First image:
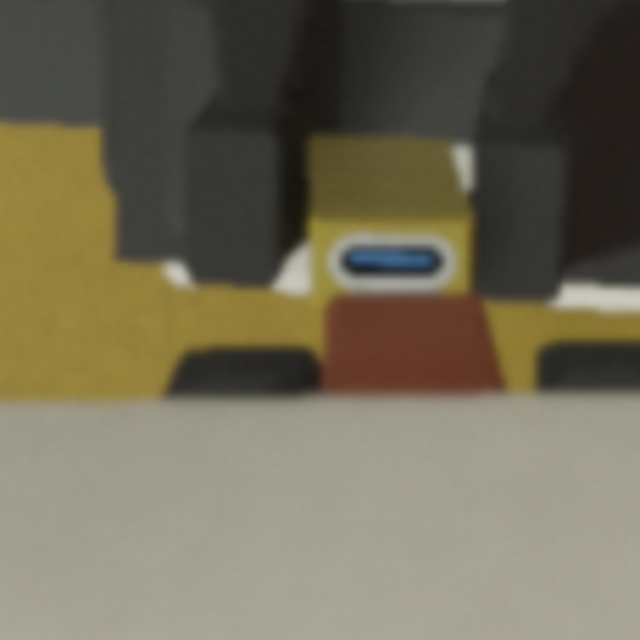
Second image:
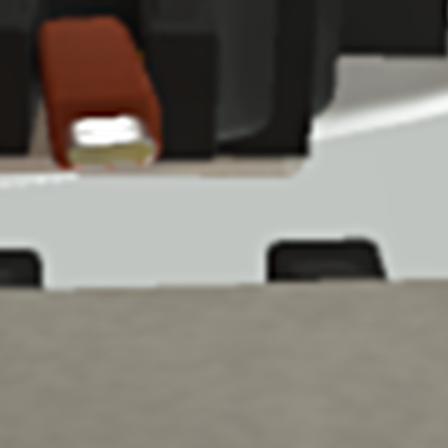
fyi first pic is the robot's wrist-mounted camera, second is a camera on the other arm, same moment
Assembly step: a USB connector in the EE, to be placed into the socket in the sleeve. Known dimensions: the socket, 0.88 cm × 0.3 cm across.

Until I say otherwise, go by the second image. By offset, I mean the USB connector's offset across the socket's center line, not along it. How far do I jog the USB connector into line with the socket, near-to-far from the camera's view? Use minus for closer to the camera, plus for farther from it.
+5.8 mm
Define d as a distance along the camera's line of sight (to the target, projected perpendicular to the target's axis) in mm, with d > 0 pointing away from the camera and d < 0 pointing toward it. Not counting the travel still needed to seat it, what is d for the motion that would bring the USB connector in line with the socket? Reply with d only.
5.8
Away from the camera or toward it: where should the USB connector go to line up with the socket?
Away from it
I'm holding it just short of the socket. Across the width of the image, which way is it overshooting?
To the right.
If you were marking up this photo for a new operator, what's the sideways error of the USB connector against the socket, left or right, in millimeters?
Right, 2.3 mm
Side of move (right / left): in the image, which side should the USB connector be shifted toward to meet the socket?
Left
